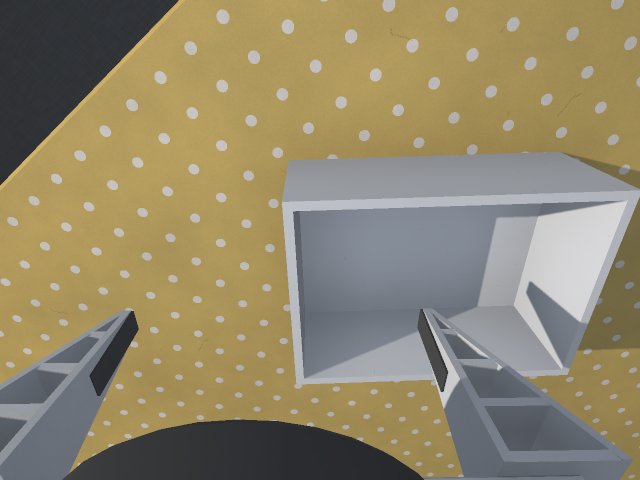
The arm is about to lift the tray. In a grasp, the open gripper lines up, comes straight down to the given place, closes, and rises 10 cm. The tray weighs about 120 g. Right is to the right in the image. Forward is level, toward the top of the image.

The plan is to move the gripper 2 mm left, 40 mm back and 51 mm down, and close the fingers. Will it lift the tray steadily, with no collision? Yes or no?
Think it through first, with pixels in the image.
Open fingertips: (195, 314) and (377, 313)
Their height above the table: 44 mm
Way in: clear.
The fingers overlap it by 10 mm from their tips.
Width at the pads: 3 mm
Once gripped, the pads press on it head-on.
Weight: about 120 g
Center of mass: (424, 260), 67 mm horizontally from the middle of where it's gripped
The pads can hold that.
Answer: Yes
